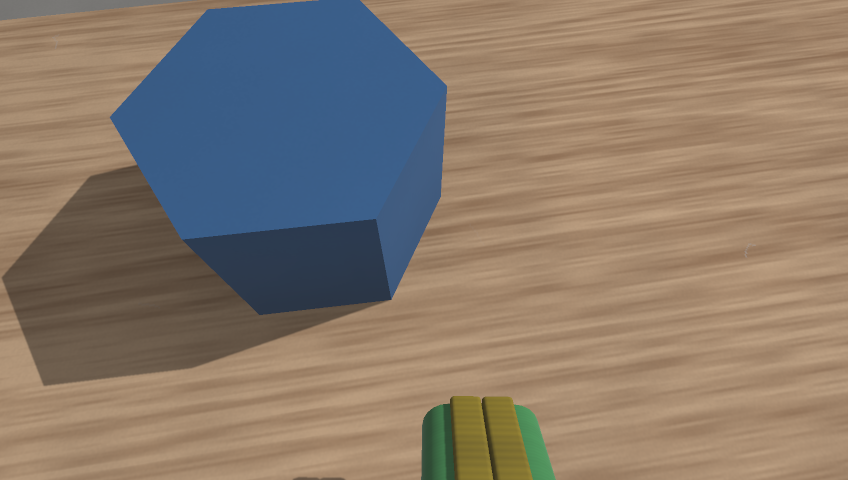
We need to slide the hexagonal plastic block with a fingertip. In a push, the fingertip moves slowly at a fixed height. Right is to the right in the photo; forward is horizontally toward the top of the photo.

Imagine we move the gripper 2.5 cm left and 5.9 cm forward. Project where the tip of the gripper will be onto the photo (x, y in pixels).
(361, 184)

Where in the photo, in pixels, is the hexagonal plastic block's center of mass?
(305, 164)

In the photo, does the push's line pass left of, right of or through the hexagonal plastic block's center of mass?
Right of it

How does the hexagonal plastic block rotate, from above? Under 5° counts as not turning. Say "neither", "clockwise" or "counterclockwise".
counterclockwise

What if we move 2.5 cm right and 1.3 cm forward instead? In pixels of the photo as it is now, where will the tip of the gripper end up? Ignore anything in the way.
(601, 380)

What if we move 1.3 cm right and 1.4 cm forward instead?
(540, 372)
